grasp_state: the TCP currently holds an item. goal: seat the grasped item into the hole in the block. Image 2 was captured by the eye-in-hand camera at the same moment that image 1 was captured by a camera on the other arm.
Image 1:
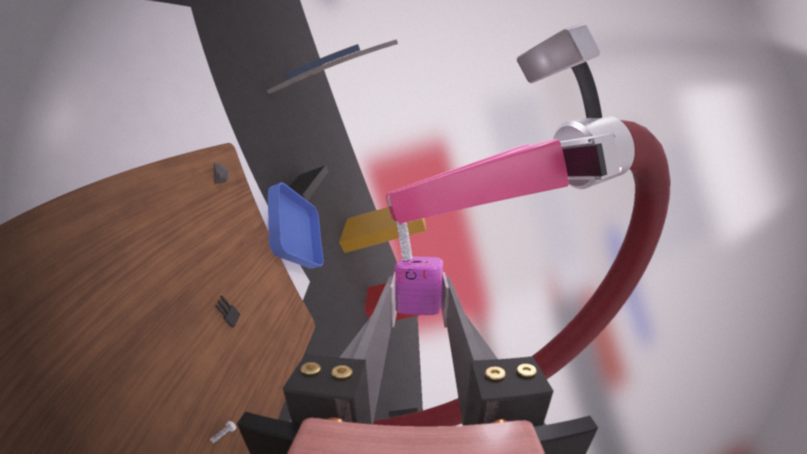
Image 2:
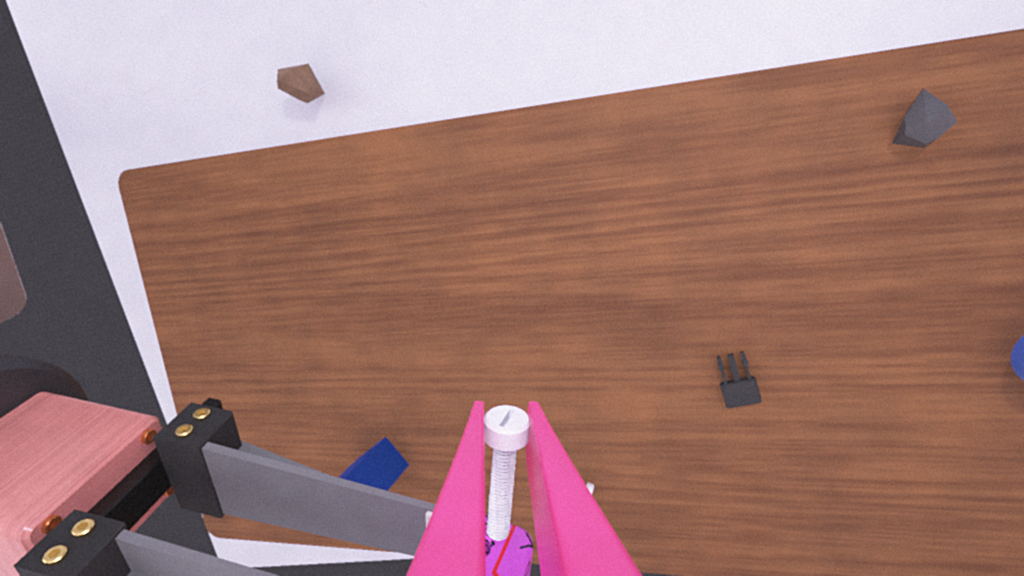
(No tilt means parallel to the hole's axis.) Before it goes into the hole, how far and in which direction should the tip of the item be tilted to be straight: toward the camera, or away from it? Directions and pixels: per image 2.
9° away from the camera
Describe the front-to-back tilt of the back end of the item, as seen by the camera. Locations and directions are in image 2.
Leaning away from the camera
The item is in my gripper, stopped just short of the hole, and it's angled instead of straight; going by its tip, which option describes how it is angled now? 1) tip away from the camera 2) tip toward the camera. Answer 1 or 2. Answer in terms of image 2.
2
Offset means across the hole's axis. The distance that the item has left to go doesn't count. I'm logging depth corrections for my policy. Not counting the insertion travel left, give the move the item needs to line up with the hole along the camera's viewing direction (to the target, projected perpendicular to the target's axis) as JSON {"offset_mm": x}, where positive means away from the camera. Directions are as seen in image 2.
{"offset_mm": -4}
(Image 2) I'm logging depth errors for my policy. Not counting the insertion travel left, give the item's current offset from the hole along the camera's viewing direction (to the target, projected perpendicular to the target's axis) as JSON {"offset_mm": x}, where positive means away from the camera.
{"offset_mm": 4}
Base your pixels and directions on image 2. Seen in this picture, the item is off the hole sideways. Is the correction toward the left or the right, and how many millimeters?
Toward the left, 5 mm
